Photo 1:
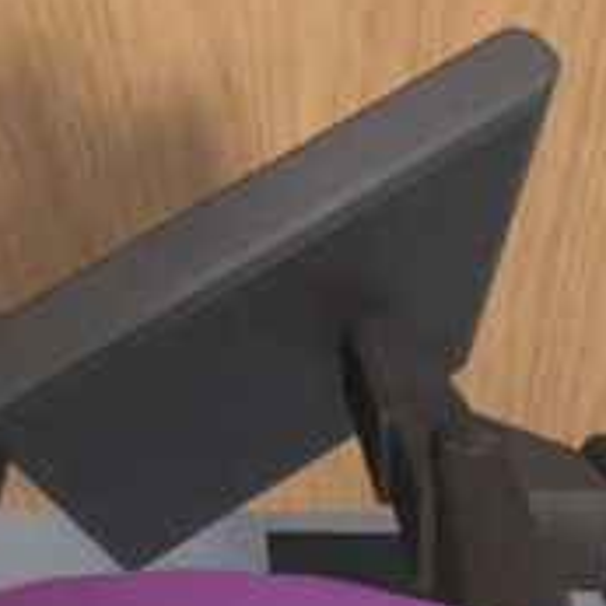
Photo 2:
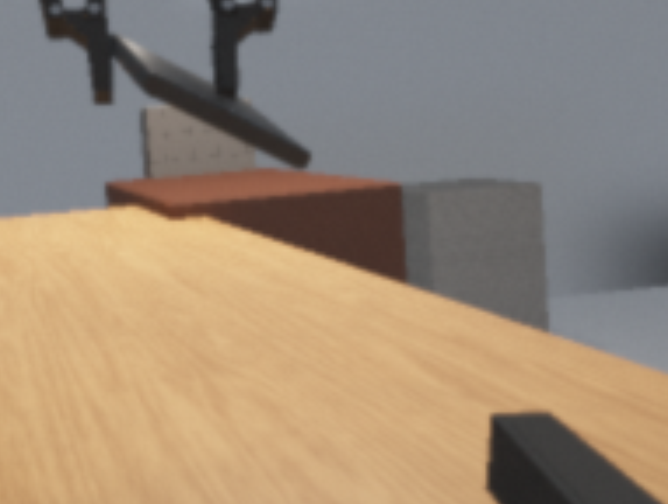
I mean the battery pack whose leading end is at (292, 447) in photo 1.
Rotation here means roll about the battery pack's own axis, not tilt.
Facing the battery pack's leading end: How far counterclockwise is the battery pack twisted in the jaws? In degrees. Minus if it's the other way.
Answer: -29
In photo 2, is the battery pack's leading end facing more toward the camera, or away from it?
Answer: Toward
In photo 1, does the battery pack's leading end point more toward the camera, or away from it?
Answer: Away
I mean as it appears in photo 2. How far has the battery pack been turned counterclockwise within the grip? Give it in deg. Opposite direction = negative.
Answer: -29
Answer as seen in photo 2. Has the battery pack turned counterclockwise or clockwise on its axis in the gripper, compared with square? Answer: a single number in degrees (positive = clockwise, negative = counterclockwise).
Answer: 29
